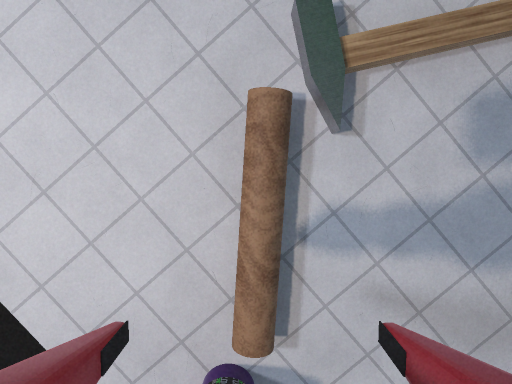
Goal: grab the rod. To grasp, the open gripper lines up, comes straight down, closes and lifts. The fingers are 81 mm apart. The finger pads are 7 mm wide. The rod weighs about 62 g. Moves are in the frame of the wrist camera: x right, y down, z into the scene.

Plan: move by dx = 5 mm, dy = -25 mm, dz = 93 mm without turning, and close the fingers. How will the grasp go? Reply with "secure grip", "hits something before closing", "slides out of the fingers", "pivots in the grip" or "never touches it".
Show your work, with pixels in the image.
Open fingertips: (197, 224) and (328, 225)
Their height above the table: 25 mm
Way in: clear.
The fingers overlap it by 4 mm from their tips.
They meet a corner or a slope.
That's too steep for friction to hold.
Answer: slides out of the fingers

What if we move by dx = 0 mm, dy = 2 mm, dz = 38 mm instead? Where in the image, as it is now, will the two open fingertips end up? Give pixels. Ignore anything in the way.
(163, 297) and (345, 297)

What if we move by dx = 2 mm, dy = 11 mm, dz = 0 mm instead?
(133, 365) and (383, 365)

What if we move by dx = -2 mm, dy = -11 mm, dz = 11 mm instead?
(135, 287) and (361, 287)

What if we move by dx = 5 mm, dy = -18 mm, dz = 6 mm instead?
(150, 269) and (387, 270)

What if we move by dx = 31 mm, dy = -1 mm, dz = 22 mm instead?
(229, 303) and (434, 304)

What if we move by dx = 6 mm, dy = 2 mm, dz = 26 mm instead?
(169, 306) and (368, 307)
